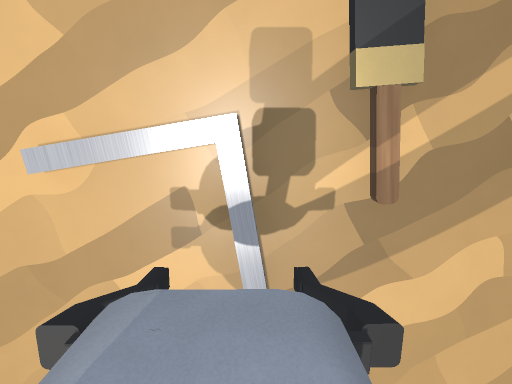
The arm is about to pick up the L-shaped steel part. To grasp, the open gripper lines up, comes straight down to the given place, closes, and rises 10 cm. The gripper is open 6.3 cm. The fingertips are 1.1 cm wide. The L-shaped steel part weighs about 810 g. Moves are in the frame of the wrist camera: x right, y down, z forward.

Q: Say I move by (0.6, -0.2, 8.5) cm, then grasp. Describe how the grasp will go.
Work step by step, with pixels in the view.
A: Open fingertips: (208, 242) and (286, 242)
Their height above the table: 1.1 cm
Way in: clear.
The fingers overlap it by 0.7 cm from their tips.
Width at the pads: 2.0 cm
Once gripped, the pads press on it about 10° from head-on.
Weight: about 810 g
Center of mass: (189, 185), 6.5 cm horizontally from the middle of where it's gripped
That's more twist than the pads can resist.
Answer: It swings in the fingers, since they grip too far from its center of mass.

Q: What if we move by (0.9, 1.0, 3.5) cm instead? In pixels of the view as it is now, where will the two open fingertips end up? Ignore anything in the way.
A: (199, 277) and (299, 276)

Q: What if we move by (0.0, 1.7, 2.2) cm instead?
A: (180, 294) and (288, 294)

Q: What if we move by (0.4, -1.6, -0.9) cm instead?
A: (173, 249) and (305, 249)

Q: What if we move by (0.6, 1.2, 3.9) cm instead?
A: (196, 278) and (294, 277)

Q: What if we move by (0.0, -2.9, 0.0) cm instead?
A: (169, 219) and (293, 219)

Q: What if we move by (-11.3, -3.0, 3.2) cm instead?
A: (2, 213) and (105, 213)
